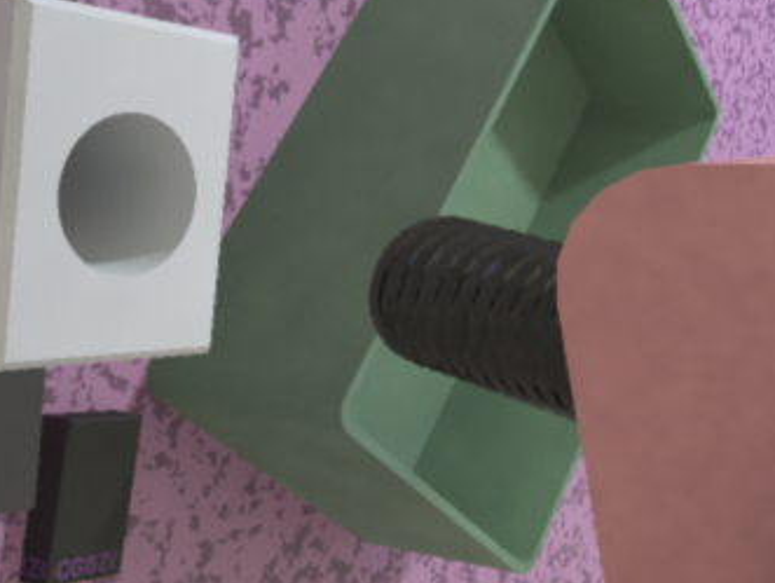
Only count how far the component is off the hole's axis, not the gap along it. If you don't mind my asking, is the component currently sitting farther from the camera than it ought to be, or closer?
farther
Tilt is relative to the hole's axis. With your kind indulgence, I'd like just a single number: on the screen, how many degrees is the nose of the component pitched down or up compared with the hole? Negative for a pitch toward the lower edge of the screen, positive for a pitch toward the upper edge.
+5°
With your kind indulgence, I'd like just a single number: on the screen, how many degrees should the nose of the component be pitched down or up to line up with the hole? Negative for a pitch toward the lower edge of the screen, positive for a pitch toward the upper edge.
-5°
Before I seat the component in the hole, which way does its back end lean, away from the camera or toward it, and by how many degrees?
Toward the camera, by 20 degrees.
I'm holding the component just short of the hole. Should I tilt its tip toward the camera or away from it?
Toward the camera.
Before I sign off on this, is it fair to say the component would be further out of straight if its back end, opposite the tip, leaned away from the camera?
No
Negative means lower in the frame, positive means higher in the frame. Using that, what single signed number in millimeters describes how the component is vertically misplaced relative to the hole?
-5.3 mm
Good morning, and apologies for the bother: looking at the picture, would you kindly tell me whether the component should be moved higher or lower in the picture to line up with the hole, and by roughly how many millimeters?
Higher, by 5.3 mm
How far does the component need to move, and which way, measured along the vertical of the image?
5.3 mm toward the top
